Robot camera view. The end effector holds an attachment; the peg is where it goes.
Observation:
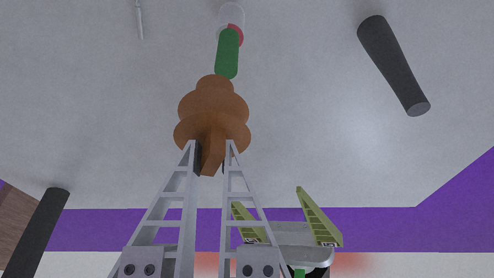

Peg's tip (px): (225, 70)
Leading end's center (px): (215, 89)
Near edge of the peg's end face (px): (227, 60)
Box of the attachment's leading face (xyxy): [195, 73, 234, 103]
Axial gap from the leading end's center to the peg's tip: 19.7 mm
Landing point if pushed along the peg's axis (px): (217, 70)
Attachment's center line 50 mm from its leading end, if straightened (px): (206, 153)

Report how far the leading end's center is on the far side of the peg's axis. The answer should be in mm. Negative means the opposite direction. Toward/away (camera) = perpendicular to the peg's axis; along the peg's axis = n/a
1.3

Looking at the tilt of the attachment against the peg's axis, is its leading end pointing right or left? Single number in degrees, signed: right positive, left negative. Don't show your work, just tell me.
-4

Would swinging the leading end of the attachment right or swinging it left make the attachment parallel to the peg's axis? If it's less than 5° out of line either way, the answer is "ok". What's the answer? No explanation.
ok
